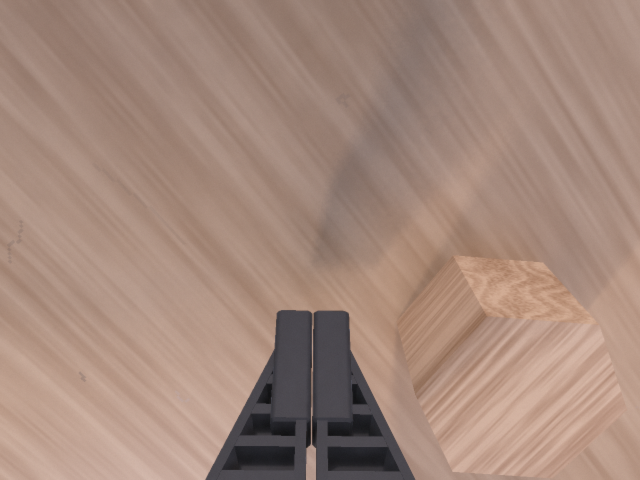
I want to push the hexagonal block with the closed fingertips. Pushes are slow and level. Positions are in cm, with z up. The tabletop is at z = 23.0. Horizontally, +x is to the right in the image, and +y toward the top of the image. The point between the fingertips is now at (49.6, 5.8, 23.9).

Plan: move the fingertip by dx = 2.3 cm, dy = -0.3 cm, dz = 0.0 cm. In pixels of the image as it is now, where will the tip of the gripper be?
(429, 341)

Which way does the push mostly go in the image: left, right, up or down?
right

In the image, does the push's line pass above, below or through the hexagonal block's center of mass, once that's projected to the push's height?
Through it

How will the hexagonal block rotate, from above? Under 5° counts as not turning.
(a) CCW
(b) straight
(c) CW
b

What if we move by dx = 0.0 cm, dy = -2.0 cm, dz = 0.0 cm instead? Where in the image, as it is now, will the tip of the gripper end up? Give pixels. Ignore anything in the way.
(315, 411)

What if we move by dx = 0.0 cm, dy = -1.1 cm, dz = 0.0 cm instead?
(313, 374)
